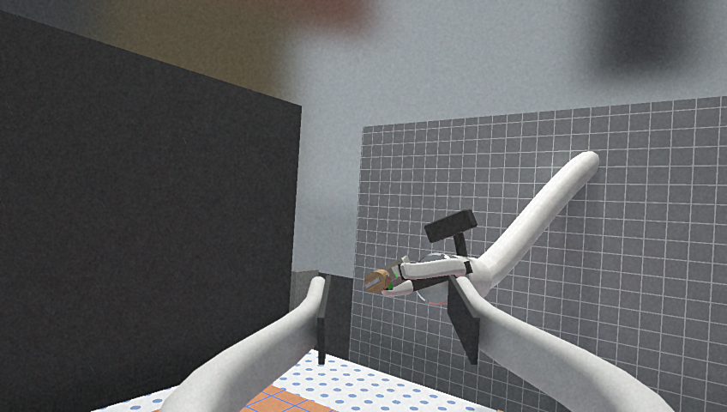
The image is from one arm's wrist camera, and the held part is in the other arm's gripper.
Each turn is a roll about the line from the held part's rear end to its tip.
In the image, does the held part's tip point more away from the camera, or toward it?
Toward
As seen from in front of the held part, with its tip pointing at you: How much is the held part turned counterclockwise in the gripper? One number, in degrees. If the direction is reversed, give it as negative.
8
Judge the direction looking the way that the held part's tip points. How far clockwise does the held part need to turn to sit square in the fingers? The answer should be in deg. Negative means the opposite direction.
-8
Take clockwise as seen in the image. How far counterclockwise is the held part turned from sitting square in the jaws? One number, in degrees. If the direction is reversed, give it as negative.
8
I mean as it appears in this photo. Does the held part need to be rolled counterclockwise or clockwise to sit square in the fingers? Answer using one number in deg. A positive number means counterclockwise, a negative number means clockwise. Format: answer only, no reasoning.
-8
